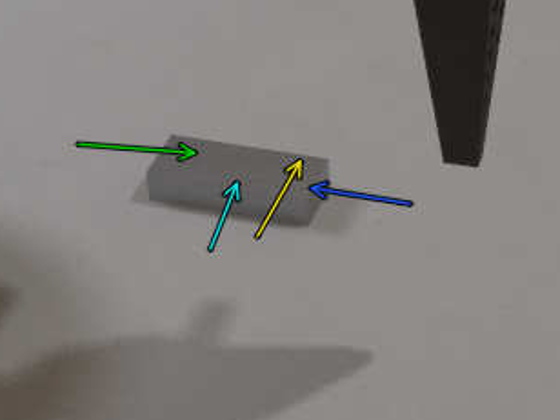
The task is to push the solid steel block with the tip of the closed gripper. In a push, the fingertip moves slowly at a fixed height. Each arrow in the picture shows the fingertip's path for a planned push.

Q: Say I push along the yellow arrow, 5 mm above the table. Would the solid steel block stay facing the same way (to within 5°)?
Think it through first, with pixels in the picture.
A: The push goes from (257, 236) to (300, 161).
In the picture, it goes mostly up.
The center of mass is at (238, 179).
The push's line passes right of the center of mass.
Pushing up, right of the center of mass, turns it counterclockwise.
Answer: No.
